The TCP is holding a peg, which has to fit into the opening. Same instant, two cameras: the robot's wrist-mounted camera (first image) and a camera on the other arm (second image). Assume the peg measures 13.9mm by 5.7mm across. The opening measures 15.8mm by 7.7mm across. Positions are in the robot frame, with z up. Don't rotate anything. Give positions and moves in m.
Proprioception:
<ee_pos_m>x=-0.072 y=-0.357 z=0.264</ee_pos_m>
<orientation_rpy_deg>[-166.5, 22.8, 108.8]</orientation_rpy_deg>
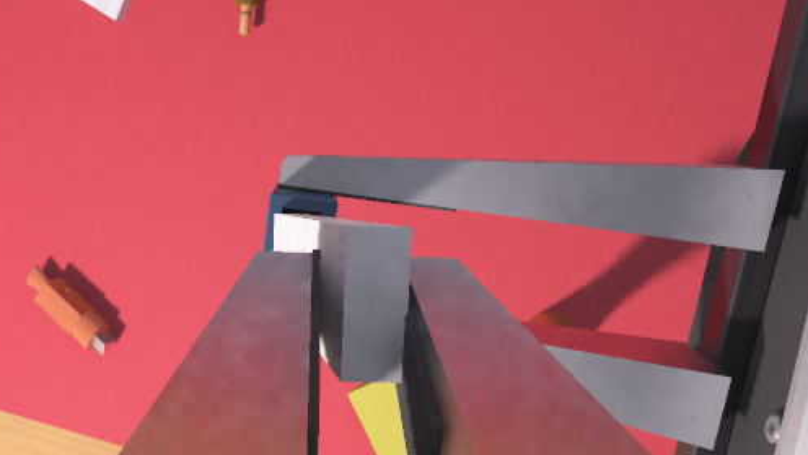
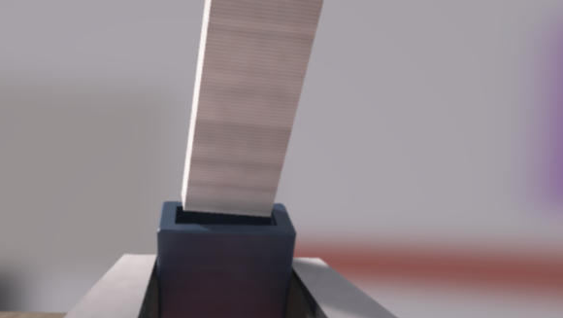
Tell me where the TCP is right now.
x=-0.072 y=-0.357 z=0.264

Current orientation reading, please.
[-166.5, 22.8, 108.8]
